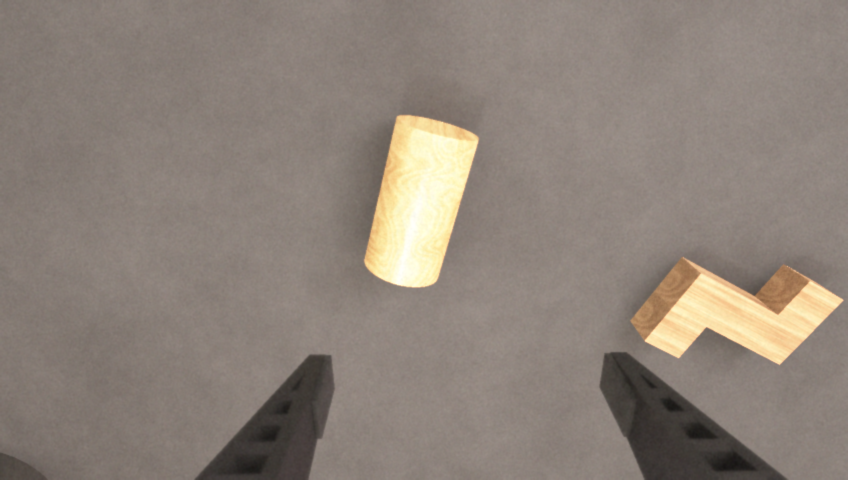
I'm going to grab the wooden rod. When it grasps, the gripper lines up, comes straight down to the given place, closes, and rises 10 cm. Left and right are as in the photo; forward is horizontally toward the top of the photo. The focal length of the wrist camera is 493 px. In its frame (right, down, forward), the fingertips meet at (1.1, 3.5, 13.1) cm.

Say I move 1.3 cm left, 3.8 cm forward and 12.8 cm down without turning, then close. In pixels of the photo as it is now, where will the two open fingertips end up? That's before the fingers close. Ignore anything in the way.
(347, 135) and (496, 134)

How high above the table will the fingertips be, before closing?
0.8 cm

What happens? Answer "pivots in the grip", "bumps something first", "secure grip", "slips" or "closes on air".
secure grip
